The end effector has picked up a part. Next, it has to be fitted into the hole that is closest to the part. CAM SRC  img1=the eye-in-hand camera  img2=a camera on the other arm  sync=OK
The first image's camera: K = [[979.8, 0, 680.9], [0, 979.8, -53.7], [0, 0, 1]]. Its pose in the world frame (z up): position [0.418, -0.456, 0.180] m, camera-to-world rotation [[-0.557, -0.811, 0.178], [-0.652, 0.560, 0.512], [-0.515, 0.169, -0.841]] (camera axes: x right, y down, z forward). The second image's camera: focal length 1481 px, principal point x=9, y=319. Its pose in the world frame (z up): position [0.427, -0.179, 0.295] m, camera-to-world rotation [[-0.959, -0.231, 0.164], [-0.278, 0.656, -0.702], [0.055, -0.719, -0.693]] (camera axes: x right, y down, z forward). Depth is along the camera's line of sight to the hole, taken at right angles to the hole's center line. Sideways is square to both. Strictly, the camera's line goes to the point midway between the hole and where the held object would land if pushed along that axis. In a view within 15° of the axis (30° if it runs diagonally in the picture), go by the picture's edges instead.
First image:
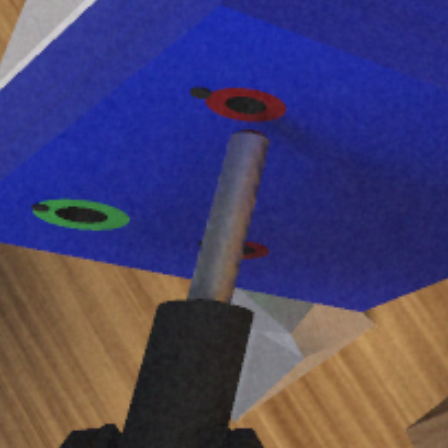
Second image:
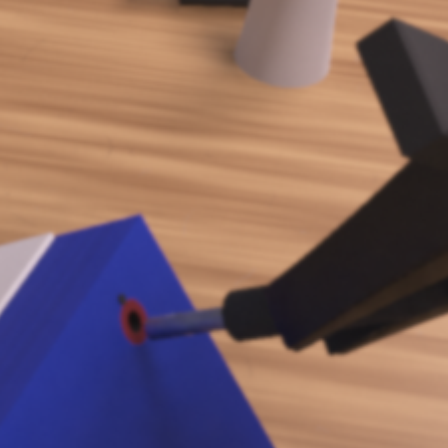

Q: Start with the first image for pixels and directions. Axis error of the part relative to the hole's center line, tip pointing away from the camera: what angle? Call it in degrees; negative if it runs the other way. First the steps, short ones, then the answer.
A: If it were straight, the part would be seen about 67° from end-on
It's seen about 70° from end-on
Its rear end leans 70 - 67 = 3° away from the camera, so its tip points towards the camera
Final answer: -3
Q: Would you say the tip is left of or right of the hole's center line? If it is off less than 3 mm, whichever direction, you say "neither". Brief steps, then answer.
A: Tip at x=251, y=134, hole at x=246, y=105
Gap along the axis ≈ 2.6 mm
Pushed straight in, it lands at x=256, y=112
Its miss has a component of 11.3 px right
Scale that way ≈ 10.05 px/mm
Offset = 11.3 / 10.05 = 1.1 mm
Final answer: neither
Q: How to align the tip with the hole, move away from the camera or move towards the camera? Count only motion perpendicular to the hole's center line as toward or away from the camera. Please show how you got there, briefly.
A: The first image: tip at x=251, y=134, hole at x=246, y=105
The second image: tip at x=149, y=329, hole at x=134, y=321
Let g be the gap along the axis, d the offset away from the first image's camera, and s the offset to the right in the first image
s ≈ 1.1 mm
In the first image it looks 2.9 mm out along the axis: 0.91 g + 0.42 d = 2.9
In the second image it looks 1.8 mm across the axis (down is positive): 0.81 d + 0.58 s = 1.8
Solving: g = 2.5 mm, d = 1.4 mm
Final answer: towards
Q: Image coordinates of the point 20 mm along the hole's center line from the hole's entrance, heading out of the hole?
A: x=201, y=296
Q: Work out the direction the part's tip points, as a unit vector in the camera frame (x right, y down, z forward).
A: [0.00, -0.84, 0.54]
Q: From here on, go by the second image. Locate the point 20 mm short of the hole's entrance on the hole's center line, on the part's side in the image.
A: x=233, y=302
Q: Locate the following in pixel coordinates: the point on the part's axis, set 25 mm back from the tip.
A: x=273, y=310
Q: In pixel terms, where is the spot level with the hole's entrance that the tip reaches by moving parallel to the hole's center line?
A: x=136, y=331
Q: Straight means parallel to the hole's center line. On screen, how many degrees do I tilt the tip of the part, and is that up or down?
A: 2°, down
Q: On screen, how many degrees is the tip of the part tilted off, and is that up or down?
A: 2°, up
